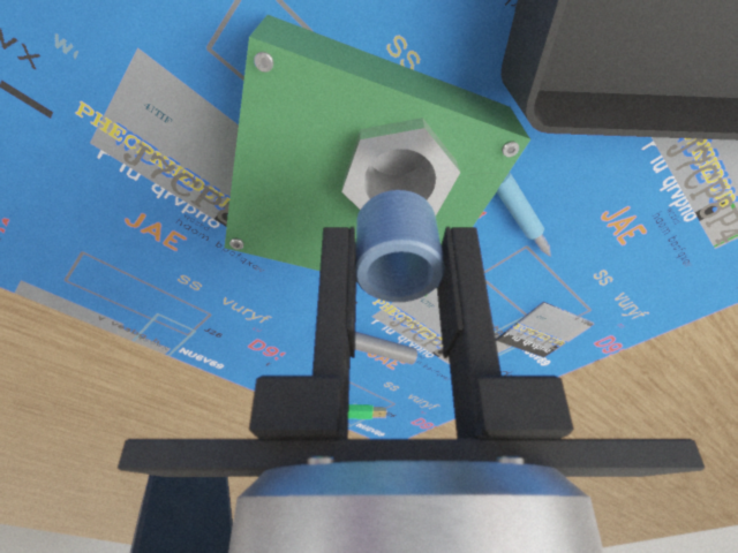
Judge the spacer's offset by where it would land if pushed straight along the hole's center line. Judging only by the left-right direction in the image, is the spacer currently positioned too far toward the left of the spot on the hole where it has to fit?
Yes

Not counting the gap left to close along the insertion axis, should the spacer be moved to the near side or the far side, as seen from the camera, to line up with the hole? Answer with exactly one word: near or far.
far

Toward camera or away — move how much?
3.8 mm away from the camera.
